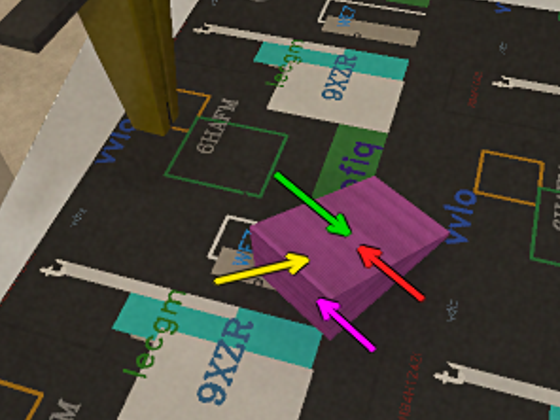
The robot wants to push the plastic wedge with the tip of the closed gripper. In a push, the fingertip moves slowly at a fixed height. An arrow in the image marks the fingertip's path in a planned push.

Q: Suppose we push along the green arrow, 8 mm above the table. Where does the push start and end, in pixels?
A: From [277, 175] to [346, 232]

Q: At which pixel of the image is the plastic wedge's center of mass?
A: [337, 252]

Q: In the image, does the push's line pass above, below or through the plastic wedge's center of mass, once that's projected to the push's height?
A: Above it

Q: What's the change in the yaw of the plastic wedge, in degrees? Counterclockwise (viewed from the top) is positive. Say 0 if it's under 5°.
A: -24
